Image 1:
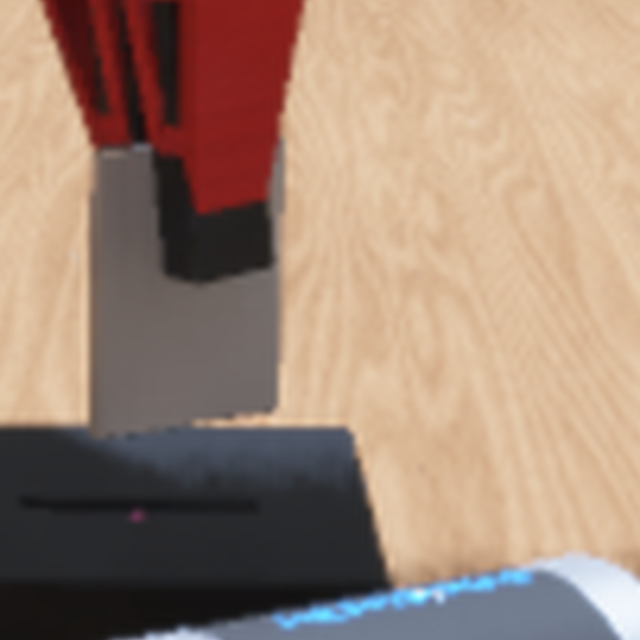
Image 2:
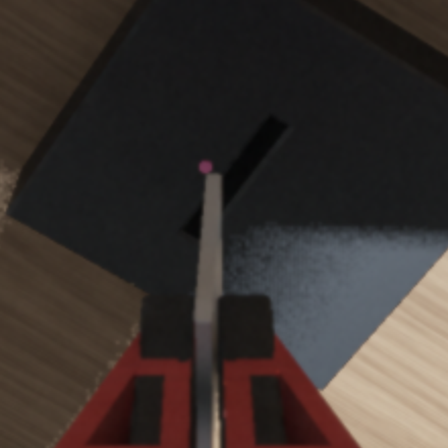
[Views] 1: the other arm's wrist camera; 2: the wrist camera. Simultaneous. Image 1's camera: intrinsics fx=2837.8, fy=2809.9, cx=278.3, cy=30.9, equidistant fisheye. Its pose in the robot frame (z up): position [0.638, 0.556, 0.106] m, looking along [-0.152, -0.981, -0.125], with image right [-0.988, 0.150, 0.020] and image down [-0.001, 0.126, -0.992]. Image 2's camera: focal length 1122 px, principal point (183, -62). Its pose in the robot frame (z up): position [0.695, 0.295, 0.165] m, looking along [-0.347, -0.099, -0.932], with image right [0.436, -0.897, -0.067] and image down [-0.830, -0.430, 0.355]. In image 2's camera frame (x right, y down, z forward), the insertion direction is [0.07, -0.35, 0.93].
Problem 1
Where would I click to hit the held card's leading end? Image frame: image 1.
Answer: (185, 424)
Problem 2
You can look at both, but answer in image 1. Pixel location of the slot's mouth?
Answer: (137, 504)
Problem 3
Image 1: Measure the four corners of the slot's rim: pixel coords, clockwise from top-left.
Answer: (24, 498), (250, 501), (252, 510), (23, 507)
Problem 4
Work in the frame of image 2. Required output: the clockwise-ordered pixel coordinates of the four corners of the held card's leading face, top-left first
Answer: (206, 173), (221, 173), (221, 308), (208, 308)
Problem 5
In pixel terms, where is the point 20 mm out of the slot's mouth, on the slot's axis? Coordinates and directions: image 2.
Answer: (230, 262)
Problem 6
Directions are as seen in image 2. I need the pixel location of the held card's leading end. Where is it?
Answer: (214, 242)
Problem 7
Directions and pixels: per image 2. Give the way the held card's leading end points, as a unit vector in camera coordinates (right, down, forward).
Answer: [0.07, -0.35, 0.93]
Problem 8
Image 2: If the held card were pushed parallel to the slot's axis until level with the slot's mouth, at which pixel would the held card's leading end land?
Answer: (216, 206)
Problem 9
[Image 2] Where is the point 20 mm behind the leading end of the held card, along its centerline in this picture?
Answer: (208, 333)
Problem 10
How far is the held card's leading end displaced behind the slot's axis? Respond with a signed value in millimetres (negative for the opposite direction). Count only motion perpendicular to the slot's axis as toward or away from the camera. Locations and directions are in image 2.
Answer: 4.6
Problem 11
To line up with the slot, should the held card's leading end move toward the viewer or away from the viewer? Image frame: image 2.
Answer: toward
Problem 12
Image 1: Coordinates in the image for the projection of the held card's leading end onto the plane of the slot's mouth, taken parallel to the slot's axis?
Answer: (184, 504)
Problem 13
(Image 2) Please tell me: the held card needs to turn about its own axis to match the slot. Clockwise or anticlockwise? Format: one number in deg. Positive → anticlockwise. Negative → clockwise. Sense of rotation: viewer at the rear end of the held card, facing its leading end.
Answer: -33
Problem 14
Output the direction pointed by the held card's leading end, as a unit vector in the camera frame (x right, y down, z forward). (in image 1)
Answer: [-0.02, 0.99, 0.12]
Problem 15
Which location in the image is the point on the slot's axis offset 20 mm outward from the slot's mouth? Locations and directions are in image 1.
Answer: (139, 332)
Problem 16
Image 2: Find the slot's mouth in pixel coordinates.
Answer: (233, 182)
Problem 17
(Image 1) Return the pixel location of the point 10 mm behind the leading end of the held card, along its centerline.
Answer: (186, 337)
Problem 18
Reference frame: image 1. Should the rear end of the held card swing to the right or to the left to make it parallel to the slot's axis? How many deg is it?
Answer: 0°
